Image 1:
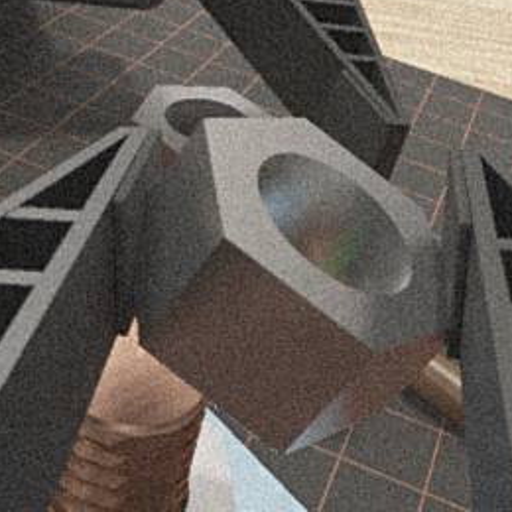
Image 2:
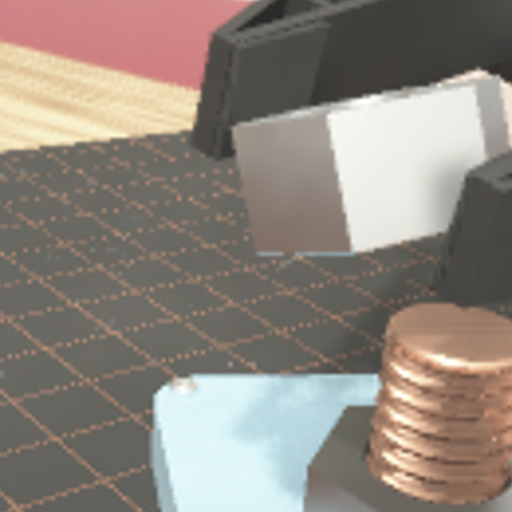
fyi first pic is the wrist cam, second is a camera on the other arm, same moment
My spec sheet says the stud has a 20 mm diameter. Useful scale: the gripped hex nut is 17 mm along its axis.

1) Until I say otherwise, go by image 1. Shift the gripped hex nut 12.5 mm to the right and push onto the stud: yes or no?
No. That move goes the wrong way. Tilt the gripped hex nut's upper end 21° to the left, pivoting on its leading end. Shift the gripped hex nut 12.5 mm to the left. Then push it straight on.
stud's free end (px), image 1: [133, 367]
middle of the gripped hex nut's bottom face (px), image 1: [253, 318]
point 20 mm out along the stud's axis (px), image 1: [161, 233]
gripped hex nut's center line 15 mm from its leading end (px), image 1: [325, 232]
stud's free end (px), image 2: [460, 331]
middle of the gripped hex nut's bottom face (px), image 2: [391, 226]
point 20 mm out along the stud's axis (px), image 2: [484, 187]
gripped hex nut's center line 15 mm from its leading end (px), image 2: [371, 115]
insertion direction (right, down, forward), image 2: [-0.12, 0.93, 0.34]
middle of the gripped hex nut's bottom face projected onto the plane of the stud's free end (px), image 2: [380, 301]
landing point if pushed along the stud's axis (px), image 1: [234, 389]

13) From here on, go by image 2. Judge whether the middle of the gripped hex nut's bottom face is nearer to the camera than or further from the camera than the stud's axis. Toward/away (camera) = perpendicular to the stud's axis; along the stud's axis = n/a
further

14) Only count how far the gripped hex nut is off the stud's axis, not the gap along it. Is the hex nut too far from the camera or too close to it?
Too far from the camera, by 5.7 mm.

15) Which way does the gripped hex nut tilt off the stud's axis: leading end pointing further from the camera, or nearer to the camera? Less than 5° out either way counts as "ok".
nearer

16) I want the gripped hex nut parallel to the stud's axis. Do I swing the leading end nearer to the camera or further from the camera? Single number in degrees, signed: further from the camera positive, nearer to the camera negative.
10
